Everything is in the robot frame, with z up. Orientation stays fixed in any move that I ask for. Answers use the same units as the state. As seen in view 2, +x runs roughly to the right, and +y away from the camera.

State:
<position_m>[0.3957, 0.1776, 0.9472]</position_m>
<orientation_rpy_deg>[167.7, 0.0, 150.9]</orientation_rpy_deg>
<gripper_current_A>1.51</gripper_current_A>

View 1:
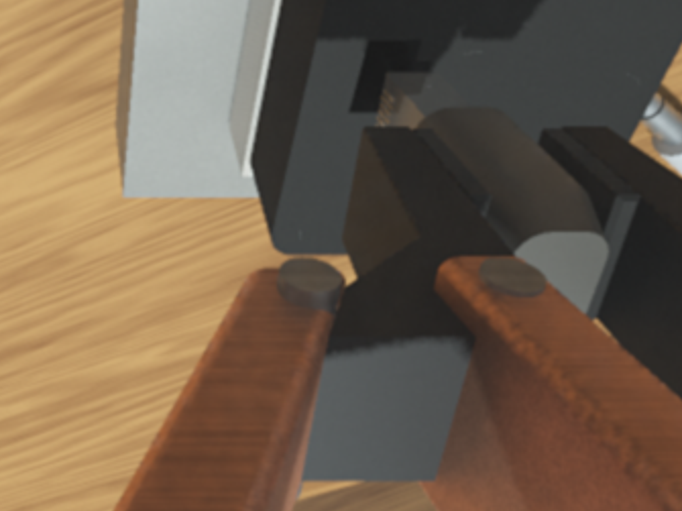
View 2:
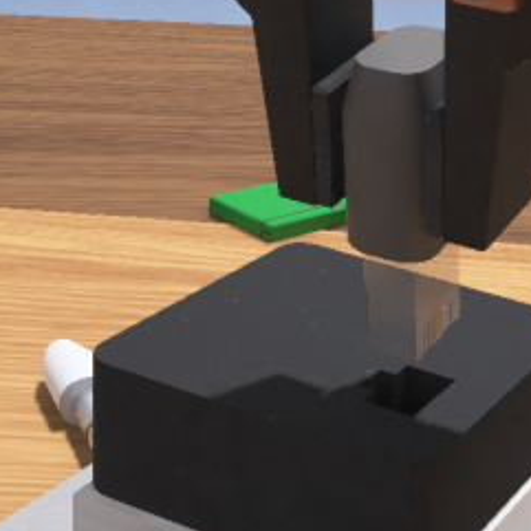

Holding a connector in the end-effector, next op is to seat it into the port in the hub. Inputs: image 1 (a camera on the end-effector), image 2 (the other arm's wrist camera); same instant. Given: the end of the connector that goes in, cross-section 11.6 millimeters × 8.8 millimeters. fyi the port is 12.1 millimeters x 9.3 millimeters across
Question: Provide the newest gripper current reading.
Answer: 1.51 A
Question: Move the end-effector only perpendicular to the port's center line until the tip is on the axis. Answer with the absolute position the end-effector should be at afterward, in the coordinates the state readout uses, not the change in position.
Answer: [0.3958, 0.1775, 0.9472]
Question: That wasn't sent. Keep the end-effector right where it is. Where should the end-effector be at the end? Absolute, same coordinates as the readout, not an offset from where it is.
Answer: [0.3957, 0.1776, 0.9472]
